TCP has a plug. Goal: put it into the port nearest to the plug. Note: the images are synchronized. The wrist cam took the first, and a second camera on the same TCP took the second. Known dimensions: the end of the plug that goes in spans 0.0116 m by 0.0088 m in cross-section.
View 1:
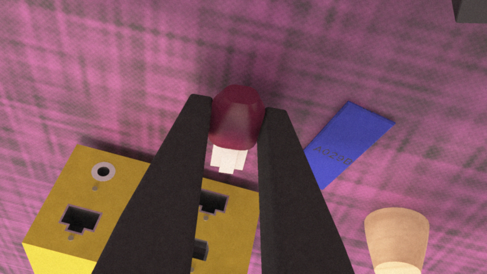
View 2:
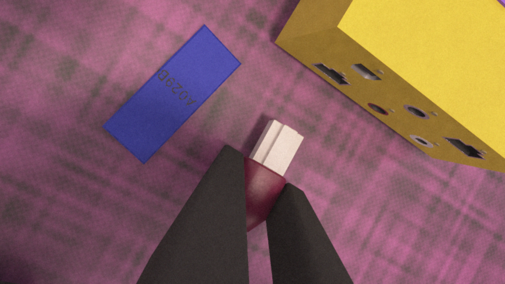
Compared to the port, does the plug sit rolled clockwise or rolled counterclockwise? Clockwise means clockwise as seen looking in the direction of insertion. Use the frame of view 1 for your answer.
counterclockwise

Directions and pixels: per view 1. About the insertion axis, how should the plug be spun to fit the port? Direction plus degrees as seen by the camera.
CW 7°

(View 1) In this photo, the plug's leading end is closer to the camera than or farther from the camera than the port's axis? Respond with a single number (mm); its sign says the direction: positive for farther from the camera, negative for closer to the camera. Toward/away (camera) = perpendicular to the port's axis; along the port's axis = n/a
3.8

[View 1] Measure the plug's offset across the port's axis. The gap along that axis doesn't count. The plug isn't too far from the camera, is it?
Yes, it is.

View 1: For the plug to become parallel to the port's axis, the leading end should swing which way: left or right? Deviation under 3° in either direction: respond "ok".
ok

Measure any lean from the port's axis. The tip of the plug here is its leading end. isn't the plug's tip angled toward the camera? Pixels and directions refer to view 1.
no

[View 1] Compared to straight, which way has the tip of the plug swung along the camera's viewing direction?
Away from the camera
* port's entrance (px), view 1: x=210, y=200
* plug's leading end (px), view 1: x=227, y=160
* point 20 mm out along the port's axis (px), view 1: x=217, y=171
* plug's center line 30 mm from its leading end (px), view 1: x=238, y=107
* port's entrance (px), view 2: x=330, y=74
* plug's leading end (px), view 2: x=286, y=128
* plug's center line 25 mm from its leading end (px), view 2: x=250, y=194
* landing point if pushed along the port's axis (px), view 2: x=320, y=71
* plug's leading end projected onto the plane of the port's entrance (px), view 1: x=218, y=193

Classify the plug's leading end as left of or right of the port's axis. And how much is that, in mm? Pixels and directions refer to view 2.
left, 3.4 mm

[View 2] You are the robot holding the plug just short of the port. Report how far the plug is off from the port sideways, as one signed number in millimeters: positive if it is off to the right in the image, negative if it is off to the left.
-3.4 mm
